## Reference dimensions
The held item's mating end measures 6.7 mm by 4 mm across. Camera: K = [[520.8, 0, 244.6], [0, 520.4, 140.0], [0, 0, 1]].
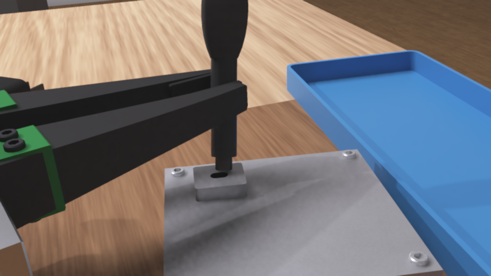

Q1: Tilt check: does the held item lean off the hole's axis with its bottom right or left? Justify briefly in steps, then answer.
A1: Bottom at (223, 169)
50 mm back along its center line: (223, 42)
If it were straight, that would be at (215, 47)
The difference has a component of 9.6 px right
At about 2.7 px/mm, that's 9.6 / 2.7 = 3.6 mm
Its top leans asin(3.6 / 50) = 4° that way, so its bottom points left
Answer: left
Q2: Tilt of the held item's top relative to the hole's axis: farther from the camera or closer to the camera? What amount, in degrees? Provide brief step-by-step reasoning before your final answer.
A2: If it were straight, the held item would be seen about 60° from end-on
It's seen about 79° from end-on
Its top leans 79 - 60 = 19° farther from the camera, so its bottom points closer to the camera
Answer: farther, 19°
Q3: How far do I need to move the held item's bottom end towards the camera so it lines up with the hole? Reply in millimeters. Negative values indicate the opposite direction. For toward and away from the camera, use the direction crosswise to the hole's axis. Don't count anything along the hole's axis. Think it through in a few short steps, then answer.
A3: Bottom at (223, 169), hole at (219, 175)
Gap along the axis ≈ 0.9 mm
Pushed straight in, it lands at (223, 171)
Its miss has a component of 3.2 px farther from the camera
Scale that way ≈ 1.26 px/mm
Offset = 3.2 / 1.26 = 2.5 mm
Answer: 2.5
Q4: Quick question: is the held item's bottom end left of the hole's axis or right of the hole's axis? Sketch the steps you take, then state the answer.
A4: Bottom at (223, 169), hole at (219, 175)
Gap along the axis ≈ 0.9 mm
Pushed straight in, it lands at (223, 171)
Its miss has a component of 5.1 px right
Scale that way ≈ 2.52 px/mm
Offset = 5.1 / 2.52 = 2.0 mm
Answer: right
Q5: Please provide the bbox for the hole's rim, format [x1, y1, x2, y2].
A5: [210, 172, 227, 178]
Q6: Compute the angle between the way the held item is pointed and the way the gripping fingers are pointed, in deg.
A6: 103°
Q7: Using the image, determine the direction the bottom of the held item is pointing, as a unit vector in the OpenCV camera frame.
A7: [-0.01, 0.99, 0.14]
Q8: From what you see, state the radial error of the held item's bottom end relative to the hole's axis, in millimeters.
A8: 3.3 mm
